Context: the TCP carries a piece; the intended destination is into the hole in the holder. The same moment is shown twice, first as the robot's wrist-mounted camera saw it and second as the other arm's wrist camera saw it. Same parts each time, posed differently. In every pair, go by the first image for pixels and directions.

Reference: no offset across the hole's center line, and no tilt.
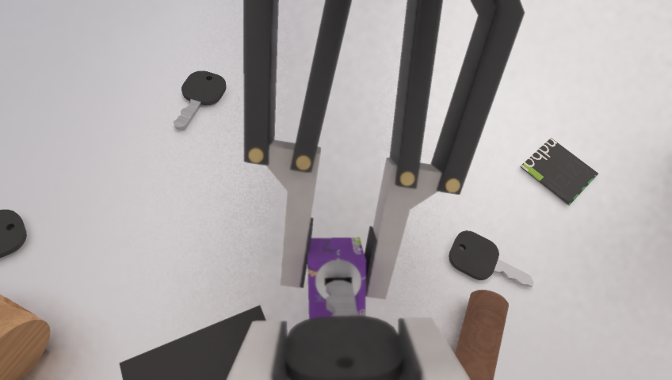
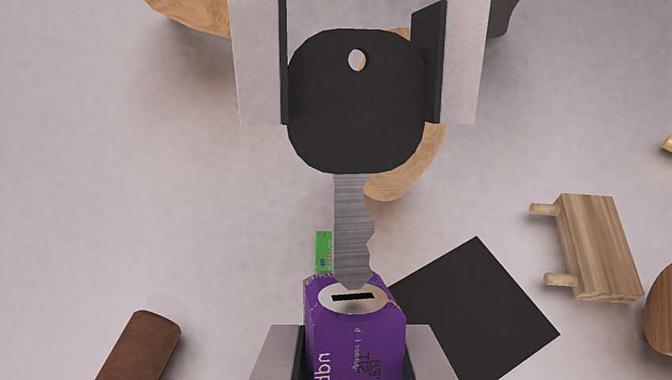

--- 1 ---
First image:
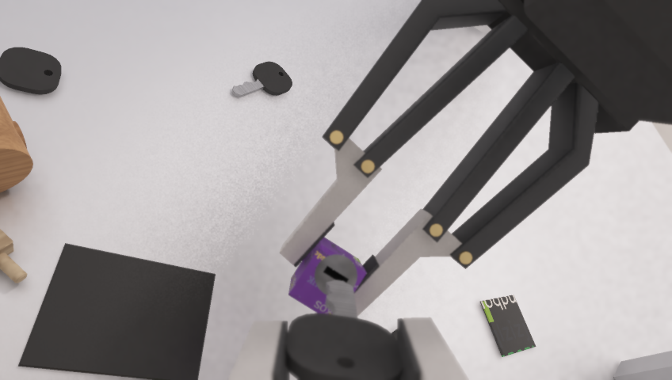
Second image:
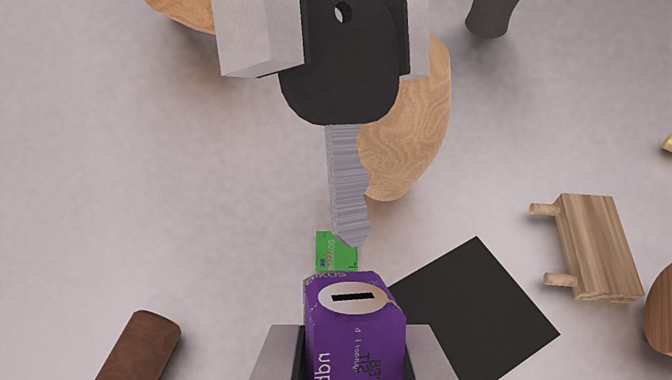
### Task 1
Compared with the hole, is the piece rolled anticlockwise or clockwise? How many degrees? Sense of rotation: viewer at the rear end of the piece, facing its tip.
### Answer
24 deg anticlockwise
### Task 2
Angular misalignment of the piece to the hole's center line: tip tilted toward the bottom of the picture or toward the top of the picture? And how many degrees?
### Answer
9 deg up
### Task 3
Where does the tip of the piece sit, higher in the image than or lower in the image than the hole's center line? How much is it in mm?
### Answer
0.0 mm
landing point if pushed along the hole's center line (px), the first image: (336, 275)
